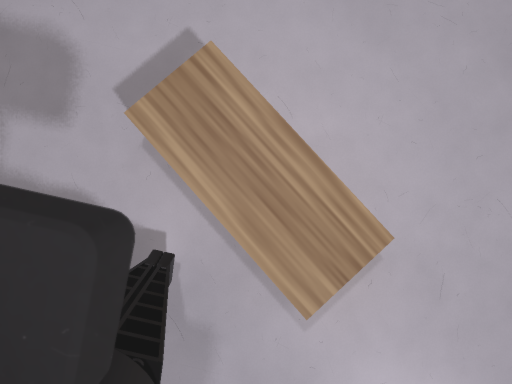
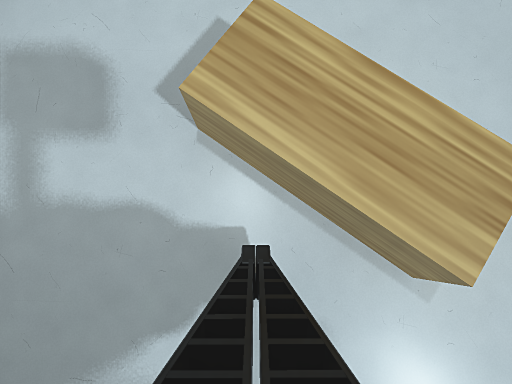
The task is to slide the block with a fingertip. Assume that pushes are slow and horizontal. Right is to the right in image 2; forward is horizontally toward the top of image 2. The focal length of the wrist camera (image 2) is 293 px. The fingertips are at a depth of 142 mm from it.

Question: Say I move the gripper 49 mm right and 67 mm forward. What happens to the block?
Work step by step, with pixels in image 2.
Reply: The push goes from (255, 262) to (347, 132).
In image 2, it goes mostly up.
The center of mass is at (340, 142). Projected to the push's height, it's at (337, 146).
The push's line passes through the center of mass.
Pushing up, through the center of mass, slides it with almost no turn.
Answer: It slides along with almost no turn.

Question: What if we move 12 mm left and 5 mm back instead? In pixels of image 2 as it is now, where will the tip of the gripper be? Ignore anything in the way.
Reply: (231, 273)

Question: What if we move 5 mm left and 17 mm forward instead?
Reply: (246, 226)
